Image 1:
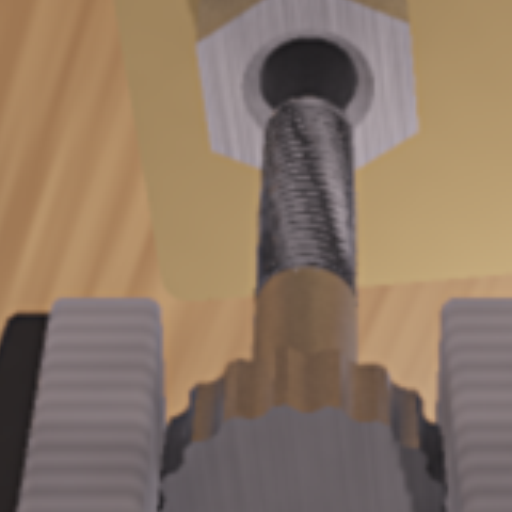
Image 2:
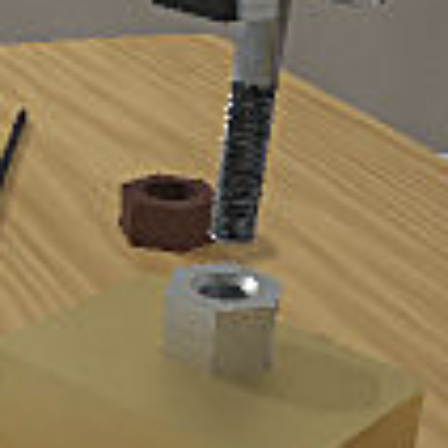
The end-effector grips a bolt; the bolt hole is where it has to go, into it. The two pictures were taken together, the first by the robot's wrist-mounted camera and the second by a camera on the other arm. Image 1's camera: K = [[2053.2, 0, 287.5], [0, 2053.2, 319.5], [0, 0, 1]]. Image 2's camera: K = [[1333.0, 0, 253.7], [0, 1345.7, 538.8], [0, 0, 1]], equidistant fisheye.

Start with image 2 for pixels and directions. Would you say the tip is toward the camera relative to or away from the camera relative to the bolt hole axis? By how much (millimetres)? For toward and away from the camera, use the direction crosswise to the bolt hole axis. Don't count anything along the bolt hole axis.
toward, 0.3 mm

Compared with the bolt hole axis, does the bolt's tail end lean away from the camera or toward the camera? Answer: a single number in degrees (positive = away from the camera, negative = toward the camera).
-1

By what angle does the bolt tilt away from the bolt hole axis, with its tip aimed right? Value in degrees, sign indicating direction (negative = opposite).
-3

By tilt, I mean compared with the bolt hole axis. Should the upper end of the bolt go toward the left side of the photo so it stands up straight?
Yes

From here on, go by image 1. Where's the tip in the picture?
[308, 136]

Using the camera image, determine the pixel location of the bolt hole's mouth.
[308, 88]

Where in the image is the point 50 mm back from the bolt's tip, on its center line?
[303, 490]

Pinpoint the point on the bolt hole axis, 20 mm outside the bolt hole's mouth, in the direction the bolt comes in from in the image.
[310, 208]

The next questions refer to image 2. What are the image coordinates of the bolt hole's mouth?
[224, 286]

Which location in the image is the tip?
[231, 236]

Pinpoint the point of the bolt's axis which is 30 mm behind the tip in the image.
[256, 67]

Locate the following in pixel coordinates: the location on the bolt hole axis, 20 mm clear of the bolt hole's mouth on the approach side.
[234, 176]

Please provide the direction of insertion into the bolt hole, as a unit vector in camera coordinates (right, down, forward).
[-0.09, 0.82, 0.56]

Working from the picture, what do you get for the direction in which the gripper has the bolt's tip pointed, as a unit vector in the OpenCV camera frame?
[-0.14, 0.80, 0.58]

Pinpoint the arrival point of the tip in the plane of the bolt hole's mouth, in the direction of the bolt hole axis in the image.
[226, 286]

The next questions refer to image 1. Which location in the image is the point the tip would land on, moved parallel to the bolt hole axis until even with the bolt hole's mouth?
[307, 84]
